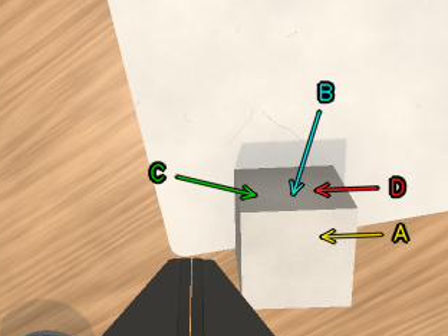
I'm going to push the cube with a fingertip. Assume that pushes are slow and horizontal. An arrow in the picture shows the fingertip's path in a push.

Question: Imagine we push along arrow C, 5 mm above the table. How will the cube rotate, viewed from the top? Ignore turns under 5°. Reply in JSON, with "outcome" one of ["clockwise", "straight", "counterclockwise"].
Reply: {"outcome": "clockwise"}
